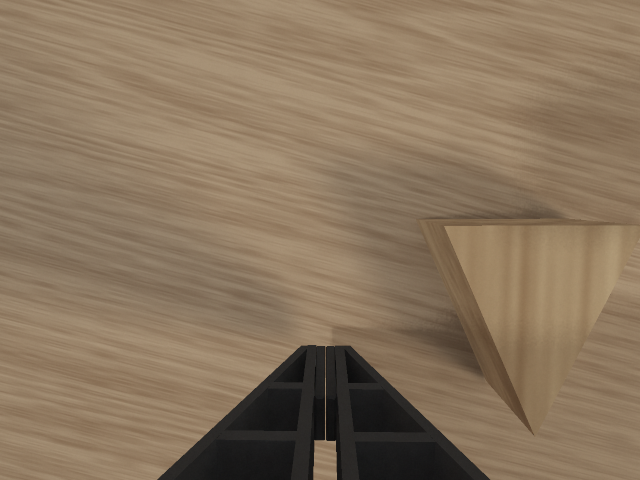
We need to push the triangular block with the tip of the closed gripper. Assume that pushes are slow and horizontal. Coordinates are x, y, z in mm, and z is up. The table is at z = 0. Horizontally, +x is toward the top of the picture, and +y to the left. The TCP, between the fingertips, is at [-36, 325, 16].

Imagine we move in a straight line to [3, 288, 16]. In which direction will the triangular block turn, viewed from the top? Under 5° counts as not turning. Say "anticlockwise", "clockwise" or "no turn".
clockwise
